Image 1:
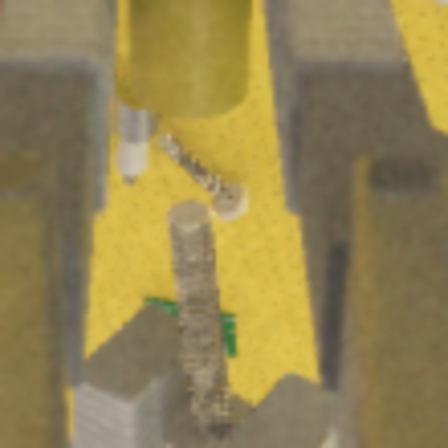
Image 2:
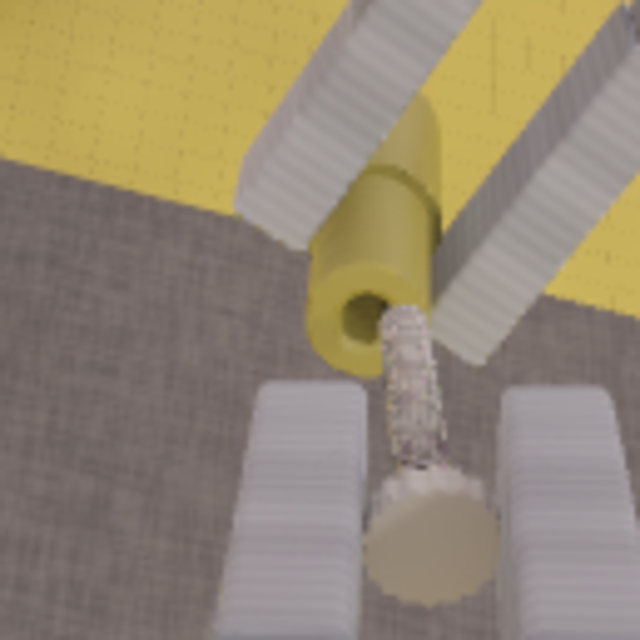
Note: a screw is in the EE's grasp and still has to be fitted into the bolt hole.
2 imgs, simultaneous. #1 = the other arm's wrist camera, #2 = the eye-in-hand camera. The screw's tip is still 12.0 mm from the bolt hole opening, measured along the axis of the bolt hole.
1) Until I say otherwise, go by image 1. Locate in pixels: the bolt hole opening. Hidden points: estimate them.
[189, 87]
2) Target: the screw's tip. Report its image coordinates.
[188, 212]
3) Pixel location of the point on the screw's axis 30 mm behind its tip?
[211, 408]
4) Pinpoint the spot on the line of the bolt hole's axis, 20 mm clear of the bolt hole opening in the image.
[187, 230]
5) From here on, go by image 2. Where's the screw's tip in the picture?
[403, 325]
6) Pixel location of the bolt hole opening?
[367, 322]
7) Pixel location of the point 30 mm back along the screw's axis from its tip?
[427, 503]
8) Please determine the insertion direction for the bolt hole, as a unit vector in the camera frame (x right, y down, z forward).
[0.04, -0.54, 0.84]
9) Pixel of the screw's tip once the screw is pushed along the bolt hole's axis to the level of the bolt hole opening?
[404, 273]
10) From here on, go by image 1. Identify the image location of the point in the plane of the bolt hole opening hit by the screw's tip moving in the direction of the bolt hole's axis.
[189, 123]
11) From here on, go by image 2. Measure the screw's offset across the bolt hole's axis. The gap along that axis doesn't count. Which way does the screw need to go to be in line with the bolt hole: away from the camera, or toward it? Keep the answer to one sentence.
It needs to go away from the camera.
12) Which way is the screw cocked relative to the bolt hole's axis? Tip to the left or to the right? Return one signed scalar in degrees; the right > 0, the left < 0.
-5
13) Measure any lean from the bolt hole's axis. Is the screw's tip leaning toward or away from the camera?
It's leaning toward the camera.
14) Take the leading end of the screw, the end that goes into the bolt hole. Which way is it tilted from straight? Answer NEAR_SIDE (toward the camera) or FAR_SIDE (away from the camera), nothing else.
NEAR_SIDE
